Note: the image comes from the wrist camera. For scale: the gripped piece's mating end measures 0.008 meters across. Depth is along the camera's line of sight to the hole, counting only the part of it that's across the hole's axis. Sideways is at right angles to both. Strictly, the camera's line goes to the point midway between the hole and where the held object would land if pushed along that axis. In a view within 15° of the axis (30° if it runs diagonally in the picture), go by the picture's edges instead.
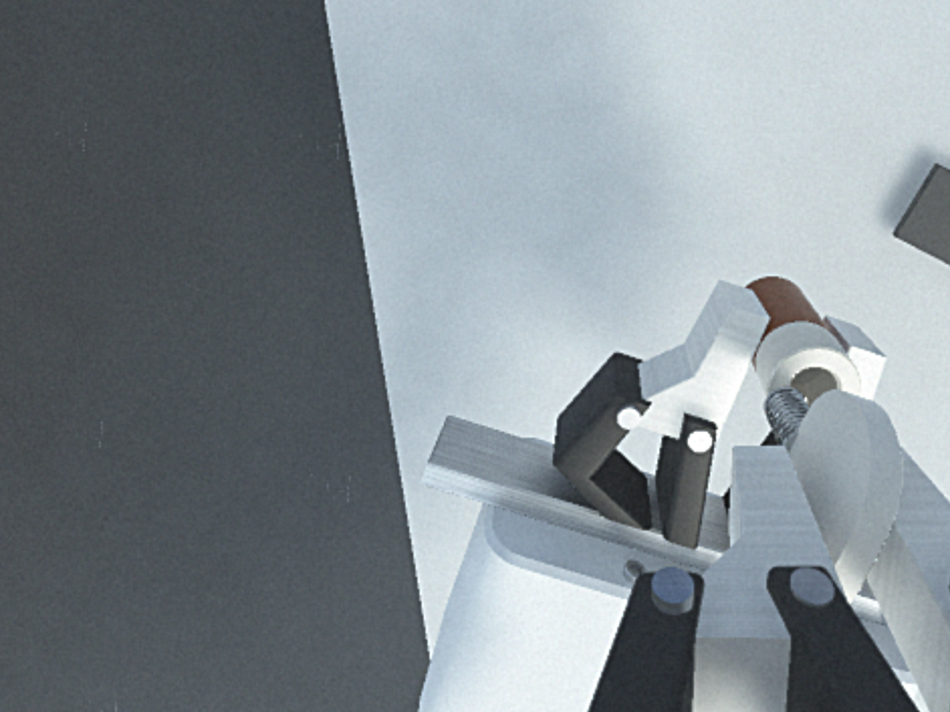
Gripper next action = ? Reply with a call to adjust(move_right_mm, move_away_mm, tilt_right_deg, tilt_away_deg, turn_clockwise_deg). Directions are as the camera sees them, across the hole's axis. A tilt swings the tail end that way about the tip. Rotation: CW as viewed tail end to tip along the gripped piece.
adjust(6.1, 0.4, 0, 0, 0)
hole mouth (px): (814, 390)
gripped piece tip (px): (784, 404)
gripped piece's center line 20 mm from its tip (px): (820, 482)
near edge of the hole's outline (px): (805, 371)
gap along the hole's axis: 0.8 mm
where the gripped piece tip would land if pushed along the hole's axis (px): (783, 402)
